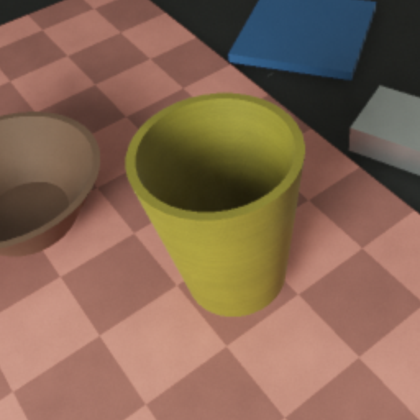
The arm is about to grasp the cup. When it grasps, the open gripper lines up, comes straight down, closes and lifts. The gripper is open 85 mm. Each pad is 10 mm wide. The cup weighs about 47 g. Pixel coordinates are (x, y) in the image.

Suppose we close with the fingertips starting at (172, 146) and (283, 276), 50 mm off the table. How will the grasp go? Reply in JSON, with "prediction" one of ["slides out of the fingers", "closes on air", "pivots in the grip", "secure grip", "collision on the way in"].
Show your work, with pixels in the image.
Way in: clear.
The fingers overlap it by 30 mm from their tips.
Width at the pads: 64 mm
Once gripped, the pads press on it head-on.
Weight: about 47 g
Center of mass: (227, 222), 2 mm horizontally from the middle of where it's gripped
The pads can hold that.
Answer: {"prediction": "secure grip"}
